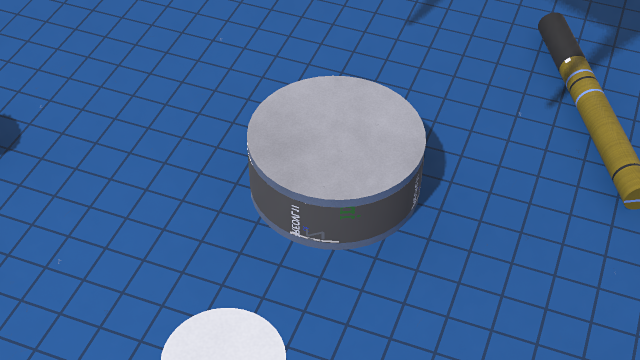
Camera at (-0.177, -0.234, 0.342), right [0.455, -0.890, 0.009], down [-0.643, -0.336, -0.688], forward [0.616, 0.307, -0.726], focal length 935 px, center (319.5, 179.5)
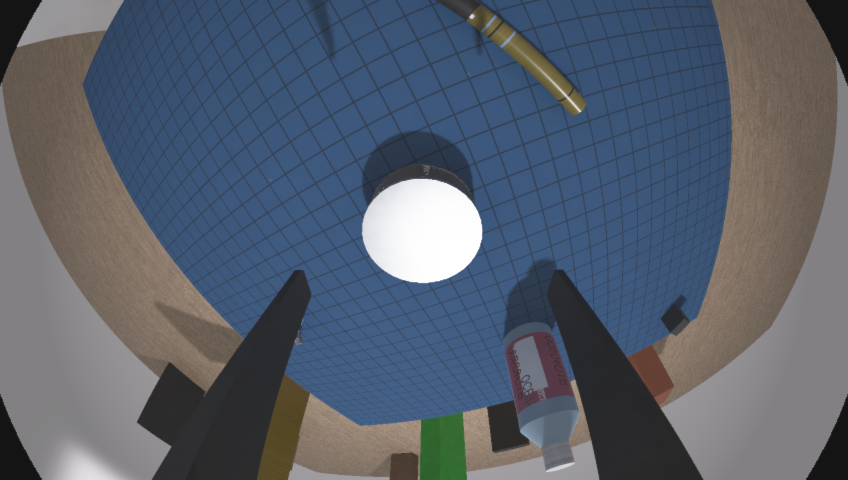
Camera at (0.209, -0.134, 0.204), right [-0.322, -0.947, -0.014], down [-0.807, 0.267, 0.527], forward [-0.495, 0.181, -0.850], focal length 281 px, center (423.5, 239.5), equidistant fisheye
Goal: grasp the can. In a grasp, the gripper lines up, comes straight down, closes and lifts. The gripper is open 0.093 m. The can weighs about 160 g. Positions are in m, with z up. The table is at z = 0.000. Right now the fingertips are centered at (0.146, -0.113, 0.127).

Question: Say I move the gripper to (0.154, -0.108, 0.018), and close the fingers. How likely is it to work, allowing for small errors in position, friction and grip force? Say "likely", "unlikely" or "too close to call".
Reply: unlikely

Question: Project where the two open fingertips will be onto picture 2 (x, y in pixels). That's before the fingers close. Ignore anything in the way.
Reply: (352, 174) and (484, 173)

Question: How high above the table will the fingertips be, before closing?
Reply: 0.018 m

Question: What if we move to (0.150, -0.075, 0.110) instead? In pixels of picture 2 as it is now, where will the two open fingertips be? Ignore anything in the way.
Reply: (256, 268) and (448, 272)

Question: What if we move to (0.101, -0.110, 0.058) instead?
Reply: (374, 266) and (514, 265)
